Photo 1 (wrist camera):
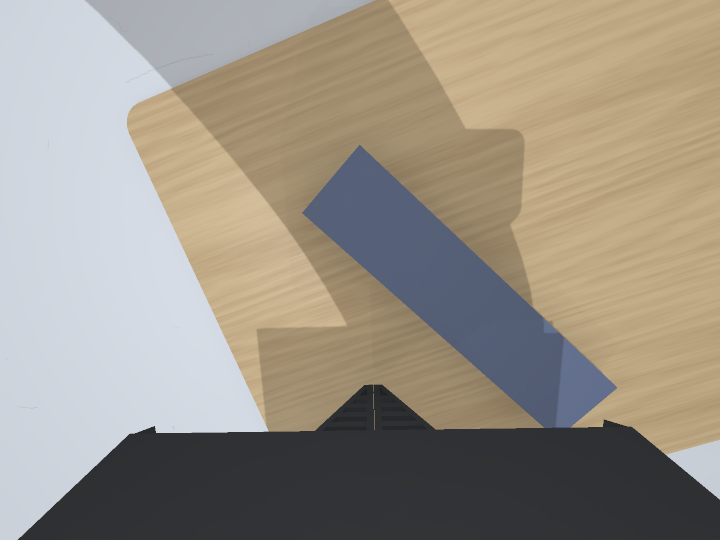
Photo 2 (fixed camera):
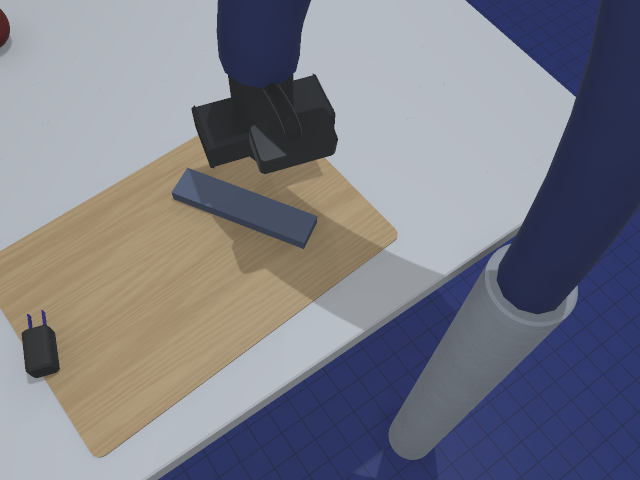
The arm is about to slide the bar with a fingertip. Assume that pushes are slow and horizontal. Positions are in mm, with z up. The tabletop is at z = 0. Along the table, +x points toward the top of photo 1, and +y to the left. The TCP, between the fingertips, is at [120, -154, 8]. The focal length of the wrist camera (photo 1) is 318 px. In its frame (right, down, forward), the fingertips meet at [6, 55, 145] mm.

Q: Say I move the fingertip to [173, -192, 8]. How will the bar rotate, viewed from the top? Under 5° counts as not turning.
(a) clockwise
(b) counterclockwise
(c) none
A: a

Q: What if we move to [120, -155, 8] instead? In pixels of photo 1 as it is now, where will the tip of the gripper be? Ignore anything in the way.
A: [376, 390]
